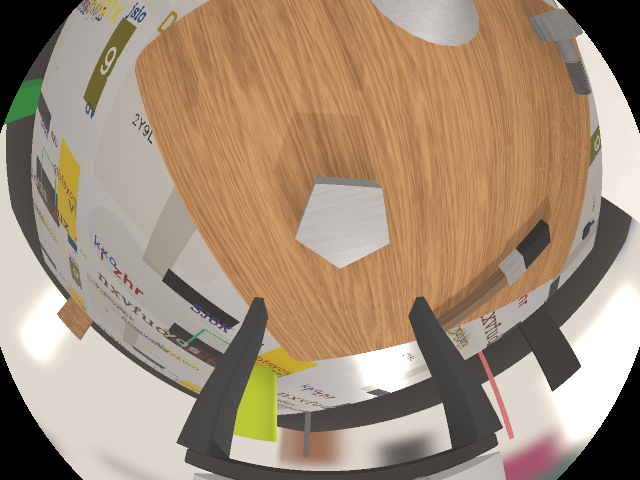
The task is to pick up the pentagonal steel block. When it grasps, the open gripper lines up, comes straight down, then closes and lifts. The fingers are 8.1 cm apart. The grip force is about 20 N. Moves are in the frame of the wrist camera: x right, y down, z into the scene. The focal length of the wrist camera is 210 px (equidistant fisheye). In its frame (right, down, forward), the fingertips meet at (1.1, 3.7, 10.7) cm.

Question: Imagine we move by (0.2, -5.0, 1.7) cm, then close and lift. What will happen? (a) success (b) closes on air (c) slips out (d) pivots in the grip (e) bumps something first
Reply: a

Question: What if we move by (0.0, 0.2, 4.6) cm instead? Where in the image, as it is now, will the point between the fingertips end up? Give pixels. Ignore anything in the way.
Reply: (335, 293)

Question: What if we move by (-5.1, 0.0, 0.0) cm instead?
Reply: (248, 308)

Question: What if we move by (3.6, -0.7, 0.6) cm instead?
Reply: (401, 292)

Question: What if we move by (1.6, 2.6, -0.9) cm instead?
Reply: (371, 358)

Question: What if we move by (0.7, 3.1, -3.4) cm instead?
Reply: (362, 397)

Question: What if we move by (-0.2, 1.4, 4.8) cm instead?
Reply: (332, 307)
